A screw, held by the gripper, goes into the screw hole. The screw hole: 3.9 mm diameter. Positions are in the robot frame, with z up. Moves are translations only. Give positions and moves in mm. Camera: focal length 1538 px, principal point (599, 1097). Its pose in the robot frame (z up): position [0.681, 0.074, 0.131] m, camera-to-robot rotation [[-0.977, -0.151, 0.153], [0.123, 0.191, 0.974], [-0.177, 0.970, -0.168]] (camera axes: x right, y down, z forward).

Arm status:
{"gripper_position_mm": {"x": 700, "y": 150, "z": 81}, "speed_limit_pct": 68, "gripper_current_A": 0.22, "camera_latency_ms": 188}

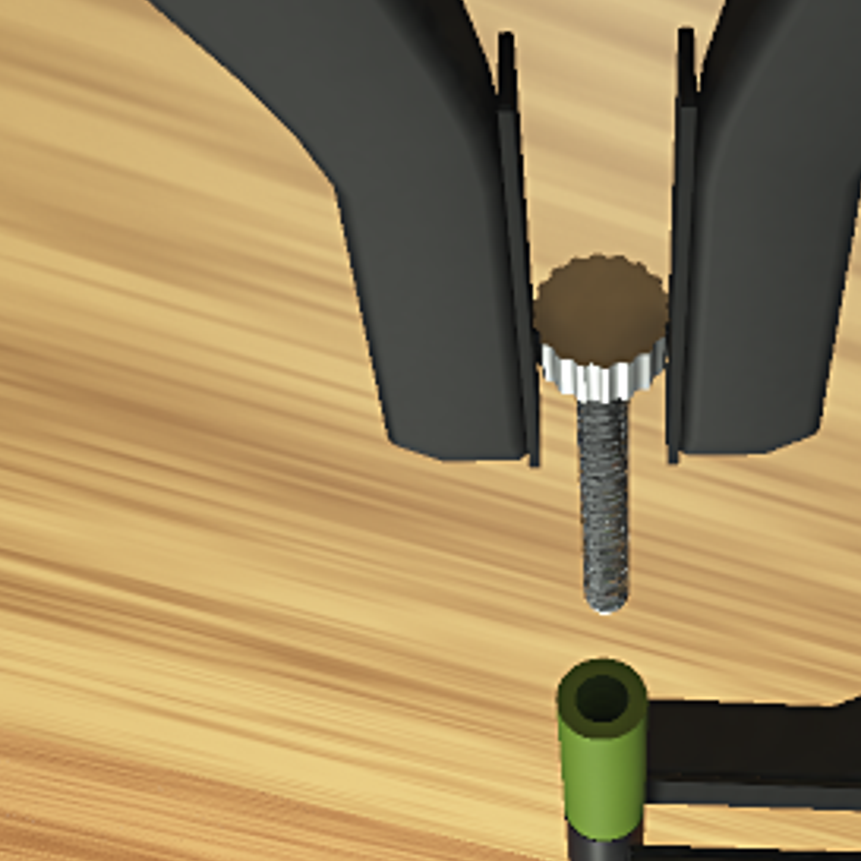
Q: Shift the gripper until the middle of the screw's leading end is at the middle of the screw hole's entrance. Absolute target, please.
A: {"x": 701, "y": 160, "z": 84}
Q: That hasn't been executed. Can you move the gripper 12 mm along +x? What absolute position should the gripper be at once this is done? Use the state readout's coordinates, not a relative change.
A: {"x": 712, "y": 150, "z": 81}
